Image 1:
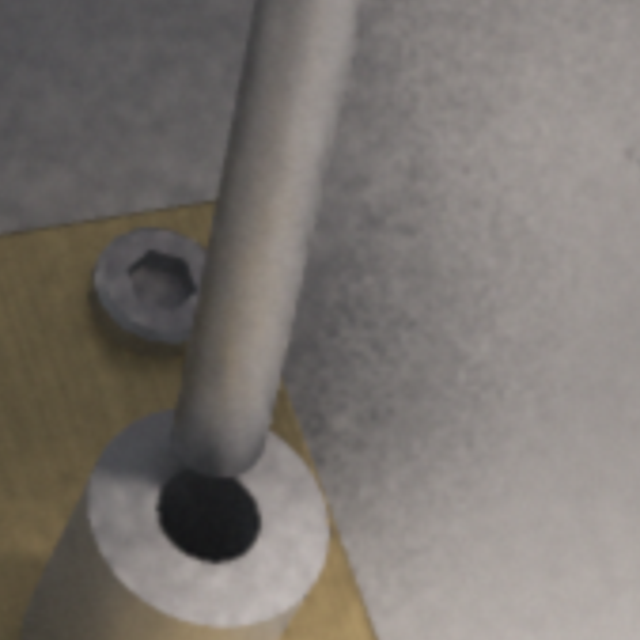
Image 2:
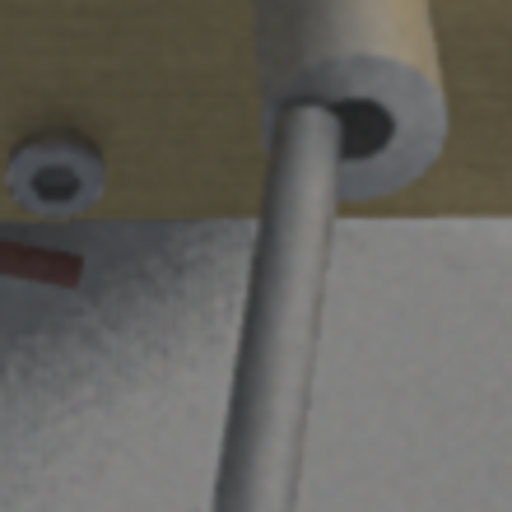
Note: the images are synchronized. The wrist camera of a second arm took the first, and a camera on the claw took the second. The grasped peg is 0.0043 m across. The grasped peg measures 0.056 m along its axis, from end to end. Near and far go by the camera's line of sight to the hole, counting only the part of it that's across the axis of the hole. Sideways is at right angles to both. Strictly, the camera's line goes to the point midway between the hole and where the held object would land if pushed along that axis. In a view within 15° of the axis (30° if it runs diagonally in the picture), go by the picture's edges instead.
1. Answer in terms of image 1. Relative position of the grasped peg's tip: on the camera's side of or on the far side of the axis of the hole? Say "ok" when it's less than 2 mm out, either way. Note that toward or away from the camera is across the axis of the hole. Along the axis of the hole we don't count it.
Far side
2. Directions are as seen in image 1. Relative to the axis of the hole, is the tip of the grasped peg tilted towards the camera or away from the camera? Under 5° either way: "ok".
ok
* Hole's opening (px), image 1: (208, 515)
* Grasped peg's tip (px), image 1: (216, 443)
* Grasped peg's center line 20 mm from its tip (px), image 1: (272, 177)
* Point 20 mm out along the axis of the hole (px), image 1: (323, 310)
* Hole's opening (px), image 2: (354, 129)
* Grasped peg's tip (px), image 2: (309, 129)
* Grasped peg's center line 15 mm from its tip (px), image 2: (282, 308)
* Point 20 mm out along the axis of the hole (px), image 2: (382, 354)
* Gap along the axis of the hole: 1 mm
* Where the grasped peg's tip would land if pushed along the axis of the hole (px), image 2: (307, 116)
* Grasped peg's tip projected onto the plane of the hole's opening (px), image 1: (209, 456)
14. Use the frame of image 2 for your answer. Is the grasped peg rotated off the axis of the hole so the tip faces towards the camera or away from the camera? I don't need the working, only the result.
Towards
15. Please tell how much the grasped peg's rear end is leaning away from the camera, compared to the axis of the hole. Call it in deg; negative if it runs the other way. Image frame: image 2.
3
